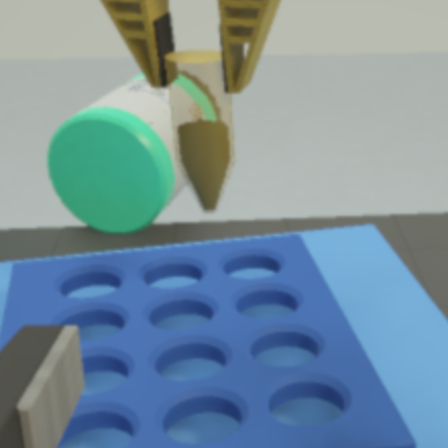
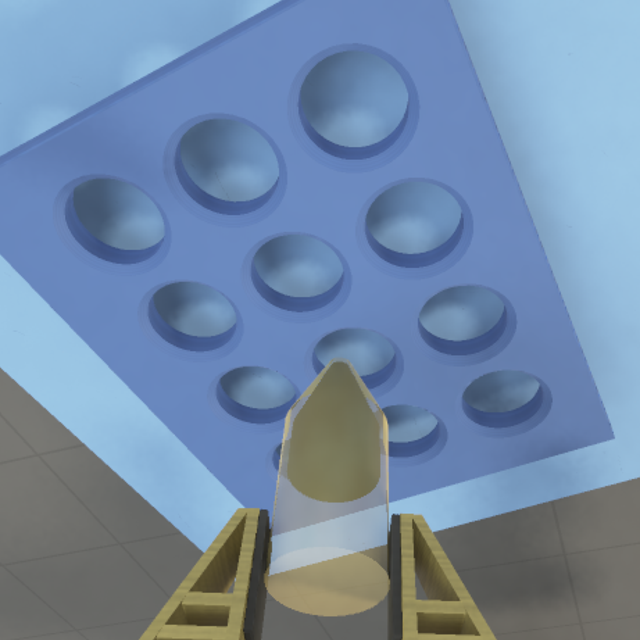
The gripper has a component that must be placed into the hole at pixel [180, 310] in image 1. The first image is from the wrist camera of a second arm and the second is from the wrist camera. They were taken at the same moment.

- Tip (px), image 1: x=209, y=211
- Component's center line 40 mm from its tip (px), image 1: x=199, y=77
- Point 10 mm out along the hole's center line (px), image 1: x=177, y=283
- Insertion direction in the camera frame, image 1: [-0.01, 0.84, 0.55]
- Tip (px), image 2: x=339, y=366
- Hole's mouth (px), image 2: x=296, y=279
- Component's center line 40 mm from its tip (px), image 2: x=329, y=549
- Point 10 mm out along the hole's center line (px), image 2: x=292, y=306
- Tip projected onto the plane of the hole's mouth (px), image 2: x=346, y=263
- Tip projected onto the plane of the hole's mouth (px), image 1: x=217, y=307

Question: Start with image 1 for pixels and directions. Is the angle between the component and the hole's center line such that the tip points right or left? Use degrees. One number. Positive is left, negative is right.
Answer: 0

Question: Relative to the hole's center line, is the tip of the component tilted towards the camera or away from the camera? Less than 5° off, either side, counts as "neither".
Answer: neither

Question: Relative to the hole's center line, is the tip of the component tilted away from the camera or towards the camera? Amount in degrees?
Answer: 0°

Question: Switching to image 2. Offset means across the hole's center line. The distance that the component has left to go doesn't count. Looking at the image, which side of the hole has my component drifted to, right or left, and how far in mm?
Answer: Right, 11 mm

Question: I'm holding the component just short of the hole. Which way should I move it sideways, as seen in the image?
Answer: Left.
